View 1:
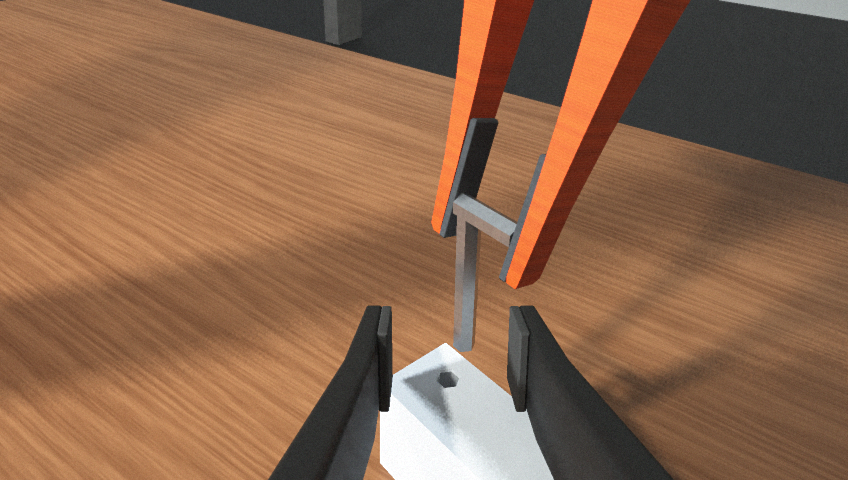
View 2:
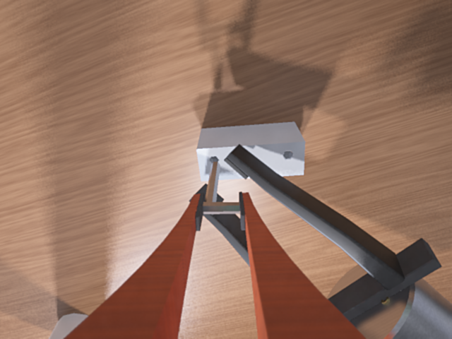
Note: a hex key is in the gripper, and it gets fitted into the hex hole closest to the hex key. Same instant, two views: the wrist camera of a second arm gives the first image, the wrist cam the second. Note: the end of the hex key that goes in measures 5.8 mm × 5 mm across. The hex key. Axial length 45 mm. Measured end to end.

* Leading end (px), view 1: (463, 345)
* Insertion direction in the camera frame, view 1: [-0.04, 0.82, 0.57]
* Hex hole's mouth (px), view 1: (448, 378)
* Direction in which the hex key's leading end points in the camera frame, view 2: [0.04, -0.52, 0.85]
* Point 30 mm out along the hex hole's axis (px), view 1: (455, 294)
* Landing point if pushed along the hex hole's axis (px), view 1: (460, 377)
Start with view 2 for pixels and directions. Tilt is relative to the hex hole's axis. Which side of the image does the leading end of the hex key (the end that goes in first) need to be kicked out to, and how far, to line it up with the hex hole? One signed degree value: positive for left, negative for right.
1.7°
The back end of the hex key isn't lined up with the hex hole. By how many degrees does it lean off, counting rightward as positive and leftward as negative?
-1.7°
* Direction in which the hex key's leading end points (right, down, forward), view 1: [0.01, 0.83, 0.56]
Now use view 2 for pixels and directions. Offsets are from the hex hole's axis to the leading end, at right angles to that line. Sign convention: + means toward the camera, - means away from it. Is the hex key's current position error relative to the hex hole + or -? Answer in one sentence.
The error is +.
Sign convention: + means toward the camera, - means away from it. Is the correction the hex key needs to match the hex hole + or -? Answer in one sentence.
The correction is -.
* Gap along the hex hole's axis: 12.0 mm
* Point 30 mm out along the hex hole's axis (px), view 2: (211, 184)
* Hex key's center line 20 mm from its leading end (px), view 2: (213, 183)
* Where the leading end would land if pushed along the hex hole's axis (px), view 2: (216, 156)
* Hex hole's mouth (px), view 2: (214, 160)
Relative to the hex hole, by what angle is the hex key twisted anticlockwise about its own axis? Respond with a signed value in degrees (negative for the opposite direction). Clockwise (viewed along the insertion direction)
-2.4
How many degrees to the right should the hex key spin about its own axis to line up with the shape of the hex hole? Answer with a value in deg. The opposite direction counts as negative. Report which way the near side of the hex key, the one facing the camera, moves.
-2.4
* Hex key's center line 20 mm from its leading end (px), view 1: (466, 286)
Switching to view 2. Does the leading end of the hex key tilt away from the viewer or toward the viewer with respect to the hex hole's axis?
Toward
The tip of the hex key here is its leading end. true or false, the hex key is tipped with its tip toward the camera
true
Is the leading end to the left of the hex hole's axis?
No
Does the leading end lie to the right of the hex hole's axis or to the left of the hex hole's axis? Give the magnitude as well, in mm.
Right, 1.3 mm
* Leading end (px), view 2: (215, 164)
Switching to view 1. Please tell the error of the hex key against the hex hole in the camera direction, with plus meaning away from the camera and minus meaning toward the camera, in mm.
+1.0 mm
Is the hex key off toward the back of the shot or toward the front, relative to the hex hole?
Toward the back
